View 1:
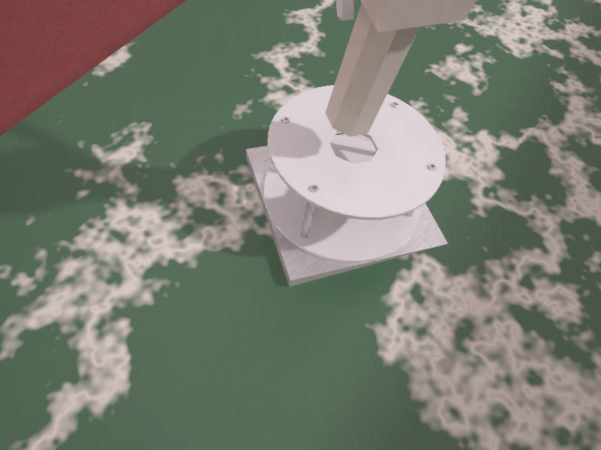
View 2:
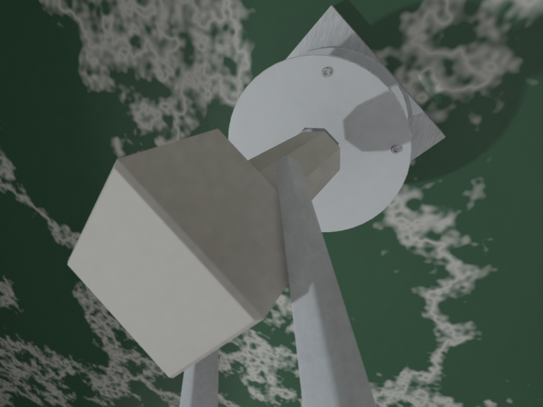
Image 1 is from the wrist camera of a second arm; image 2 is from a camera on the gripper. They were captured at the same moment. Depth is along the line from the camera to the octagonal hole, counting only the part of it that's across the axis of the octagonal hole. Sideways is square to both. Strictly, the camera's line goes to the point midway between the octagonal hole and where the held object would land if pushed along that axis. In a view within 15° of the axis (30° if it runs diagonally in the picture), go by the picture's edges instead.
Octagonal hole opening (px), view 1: (353, 145)
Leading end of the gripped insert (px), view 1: (350, 116)
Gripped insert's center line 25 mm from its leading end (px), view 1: (363, 83)
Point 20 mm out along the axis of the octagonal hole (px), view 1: (361, 119)
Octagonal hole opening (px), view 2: (314, 151)
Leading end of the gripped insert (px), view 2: (314, 157)
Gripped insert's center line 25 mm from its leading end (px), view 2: (295, 172)
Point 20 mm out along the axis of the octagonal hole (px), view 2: (306, 164)
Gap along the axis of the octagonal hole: 24.4 mm
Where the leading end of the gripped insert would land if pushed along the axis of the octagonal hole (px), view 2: (323, 142)
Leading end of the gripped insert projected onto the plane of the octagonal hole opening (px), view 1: (341, 148)
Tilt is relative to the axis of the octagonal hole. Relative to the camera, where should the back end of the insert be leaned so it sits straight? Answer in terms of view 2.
Away from the camera
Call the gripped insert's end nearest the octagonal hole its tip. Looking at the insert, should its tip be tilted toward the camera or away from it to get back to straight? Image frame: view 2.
toward
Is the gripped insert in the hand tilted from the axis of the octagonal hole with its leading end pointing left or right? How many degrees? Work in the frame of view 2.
9 degrees right
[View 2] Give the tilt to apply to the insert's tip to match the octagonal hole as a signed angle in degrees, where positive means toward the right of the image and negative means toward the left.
-9°
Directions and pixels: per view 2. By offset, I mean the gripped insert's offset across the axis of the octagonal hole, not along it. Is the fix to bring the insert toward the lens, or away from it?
Away from the lens, 7.3 mm.
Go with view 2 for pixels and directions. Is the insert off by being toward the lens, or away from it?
Toward the lens, 7.3 mm.
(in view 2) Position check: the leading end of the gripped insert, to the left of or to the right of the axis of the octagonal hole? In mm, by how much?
1.8 mm right
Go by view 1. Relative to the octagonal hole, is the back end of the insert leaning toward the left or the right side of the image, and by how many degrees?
Toward the right side, 5 degrees
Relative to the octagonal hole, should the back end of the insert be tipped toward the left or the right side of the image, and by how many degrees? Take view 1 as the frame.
Toward the left side, 5 degrees
